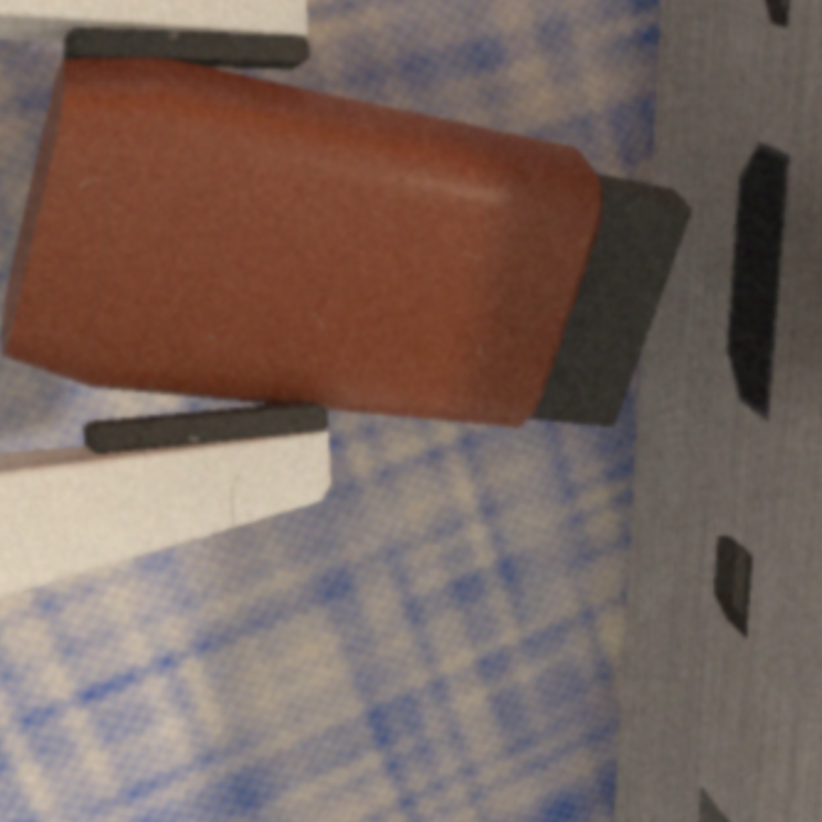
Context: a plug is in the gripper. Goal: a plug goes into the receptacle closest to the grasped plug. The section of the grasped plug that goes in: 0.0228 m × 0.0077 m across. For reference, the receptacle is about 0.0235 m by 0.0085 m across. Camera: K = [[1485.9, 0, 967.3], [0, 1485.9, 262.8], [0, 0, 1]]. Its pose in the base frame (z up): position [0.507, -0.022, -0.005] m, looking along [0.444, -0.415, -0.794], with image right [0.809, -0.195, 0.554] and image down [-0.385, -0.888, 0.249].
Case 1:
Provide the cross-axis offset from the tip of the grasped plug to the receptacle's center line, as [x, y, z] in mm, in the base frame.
[1.6, 4.1, 8.7]
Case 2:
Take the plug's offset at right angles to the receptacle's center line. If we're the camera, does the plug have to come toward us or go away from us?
toward us
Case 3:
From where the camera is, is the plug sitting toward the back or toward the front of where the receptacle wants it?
back
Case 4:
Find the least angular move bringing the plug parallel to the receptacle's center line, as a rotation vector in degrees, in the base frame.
[0, 0, 12]
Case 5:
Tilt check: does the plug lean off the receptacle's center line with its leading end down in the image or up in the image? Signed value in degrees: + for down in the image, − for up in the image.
11.4
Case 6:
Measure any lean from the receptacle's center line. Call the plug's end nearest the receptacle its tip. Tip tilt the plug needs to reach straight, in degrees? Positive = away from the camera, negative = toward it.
-3.2°
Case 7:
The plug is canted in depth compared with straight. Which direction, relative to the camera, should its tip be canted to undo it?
Toward the camera
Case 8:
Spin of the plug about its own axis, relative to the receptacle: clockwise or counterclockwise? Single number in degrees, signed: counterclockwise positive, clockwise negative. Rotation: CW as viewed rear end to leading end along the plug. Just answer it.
-10.7
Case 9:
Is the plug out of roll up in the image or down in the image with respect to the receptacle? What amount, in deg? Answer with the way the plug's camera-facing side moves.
down, 10.7°
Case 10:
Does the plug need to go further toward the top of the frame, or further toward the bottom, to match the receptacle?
Further toward the top
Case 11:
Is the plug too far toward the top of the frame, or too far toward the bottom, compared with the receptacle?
Too far toward the bottom
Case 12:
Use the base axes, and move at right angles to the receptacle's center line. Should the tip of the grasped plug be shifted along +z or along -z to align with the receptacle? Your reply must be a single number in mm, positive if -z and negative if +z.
-8.7
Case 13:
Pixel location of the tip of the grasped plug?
[640, 302]
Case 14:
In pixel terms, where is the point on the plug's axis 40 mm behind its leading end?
[168, 229]
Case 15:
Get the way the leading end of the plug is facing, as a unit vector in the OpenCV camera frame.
[0.79, 0.16, 0.59]
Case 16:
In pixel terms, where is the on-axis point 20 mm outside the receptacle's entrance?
[538, 288]
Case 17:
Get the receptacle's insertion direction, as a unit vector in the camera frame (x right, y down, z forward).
[0.83, -0.04, 0.56]
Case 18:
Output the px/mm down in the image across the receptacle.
10.9
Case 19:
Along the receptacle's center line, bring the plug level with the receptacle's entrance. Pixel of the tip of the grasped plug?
[712, 297]
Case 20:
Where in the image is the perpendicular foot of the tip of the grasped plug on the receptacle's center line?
[680, 281]
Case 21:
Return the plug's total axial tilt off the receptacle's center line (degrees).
11.9°
